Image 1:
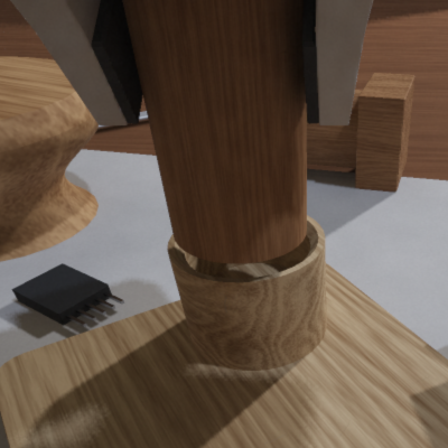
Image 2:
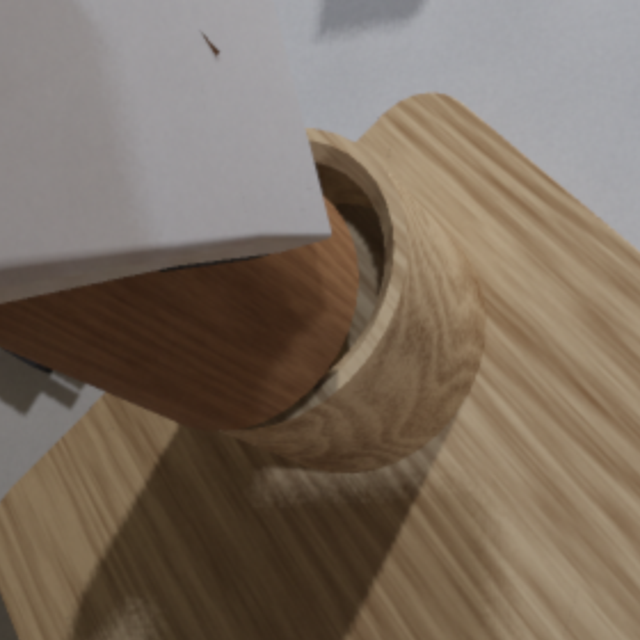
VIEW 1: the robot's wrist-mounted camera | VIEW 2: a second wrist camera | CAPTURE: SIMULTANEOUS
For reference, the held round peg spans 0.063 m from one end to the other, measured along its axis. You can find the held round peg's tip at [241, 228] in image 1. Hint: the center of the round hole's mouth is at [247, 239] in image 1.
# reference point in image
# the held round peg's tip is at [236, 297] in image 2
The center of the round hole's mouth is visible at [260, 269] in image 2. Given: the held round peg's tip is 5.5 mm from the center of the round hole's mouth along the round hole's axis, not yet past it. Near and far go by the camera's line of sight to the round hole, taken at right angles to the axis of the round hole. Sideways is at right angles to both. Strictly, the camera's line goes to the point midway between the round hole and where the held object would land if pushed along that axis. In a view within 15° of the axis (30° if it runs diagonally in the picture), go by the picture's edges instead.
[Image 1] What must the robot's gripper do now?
Swing the held round peg's rear end 2° to the left, pivoting on its tip. Shift the held round peg 1.1 mm to the right and 5.4 mm further from the camera. Then slide it straight in.

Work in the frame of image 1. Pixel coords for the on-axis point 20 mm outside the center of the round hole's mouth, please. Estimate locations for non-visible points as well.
[234, 151]

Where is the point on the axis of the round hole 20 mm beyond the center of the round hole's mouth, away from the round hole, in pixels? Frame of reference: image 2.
[161, 202]

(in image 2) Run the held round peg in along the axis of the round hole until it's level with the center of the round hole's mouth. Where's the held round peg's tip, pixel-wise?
[261, 312]

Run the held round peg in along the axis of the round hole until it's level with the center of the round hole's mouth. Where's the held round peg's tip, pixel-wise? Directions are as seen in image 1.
[244, 250]

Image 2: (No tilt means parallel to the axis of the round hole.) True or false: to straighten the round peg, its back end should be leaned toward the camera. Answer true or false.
false
